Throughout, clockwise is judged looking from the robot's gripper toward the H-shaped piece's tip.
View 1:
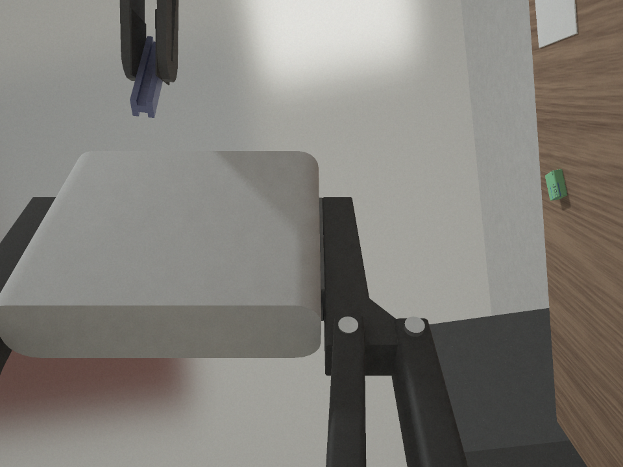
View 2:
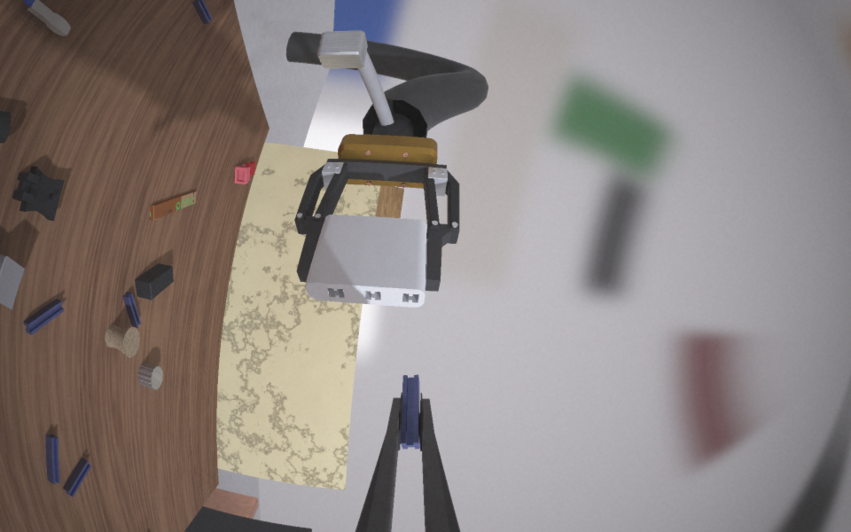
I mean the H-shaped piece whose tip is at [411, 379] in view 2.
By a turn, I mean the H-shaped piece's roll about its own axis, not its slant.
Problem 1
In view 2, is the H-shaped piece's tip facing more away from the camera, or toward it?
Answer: Away

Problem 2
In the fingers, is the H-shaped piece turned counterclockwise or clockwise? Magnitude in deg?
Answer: 6.7 degrees counterclockwise
